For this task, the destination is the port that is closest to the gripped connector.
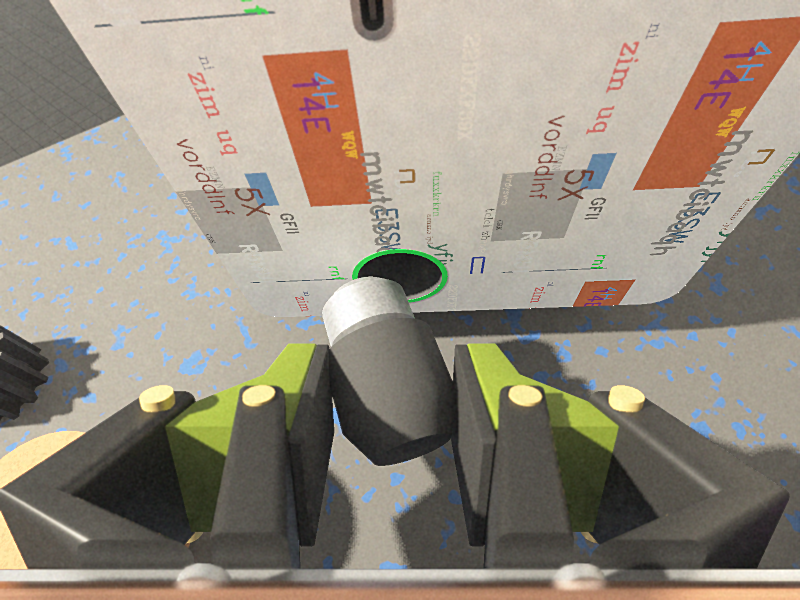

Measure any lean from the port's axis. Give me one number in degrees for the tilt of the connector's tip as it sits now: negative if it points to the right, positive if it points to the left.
+17.8°
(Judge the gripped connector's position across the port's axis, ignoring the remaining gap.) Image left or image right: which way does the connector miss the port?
Image left
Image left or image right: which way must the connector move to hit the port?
Image right
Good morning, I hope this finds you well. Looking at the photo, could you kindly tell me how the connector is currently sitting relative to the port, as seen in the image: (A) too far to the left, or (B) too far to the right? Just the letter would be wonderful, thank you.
A
